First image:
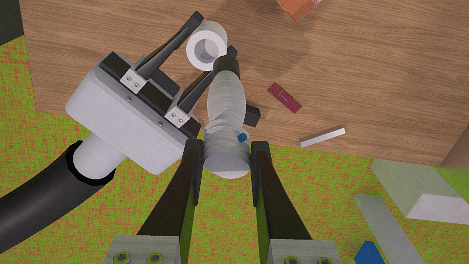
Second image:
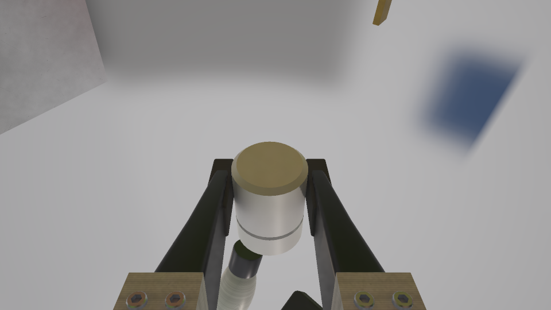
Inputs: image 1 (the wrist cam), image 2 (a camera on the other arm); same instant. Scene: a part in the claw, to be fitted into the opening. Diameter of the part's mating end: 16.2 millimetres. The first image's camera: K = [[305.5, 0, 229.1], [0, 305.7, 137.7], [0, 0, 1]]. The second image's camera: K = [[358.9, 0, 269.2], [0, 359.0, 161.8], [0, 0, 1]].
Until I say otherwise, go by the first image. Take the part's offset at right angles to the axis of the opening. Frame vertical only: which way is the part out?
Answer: Toward the bottom

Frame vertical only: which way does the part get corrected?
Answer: Toward the top

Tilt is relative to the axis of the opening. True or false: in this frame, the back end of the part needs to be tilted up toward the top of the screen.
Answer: True

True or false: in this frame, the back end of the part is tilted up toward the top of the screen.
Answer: False

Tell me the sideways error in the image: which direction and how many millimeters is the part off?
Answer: Right, 14.5 mm

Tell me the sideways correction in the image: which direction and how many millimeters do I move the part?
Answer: Left, 14.5 mm

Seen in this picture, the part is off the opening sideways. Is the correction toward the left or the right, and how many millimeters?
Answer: Toward the left, 14.5 mm
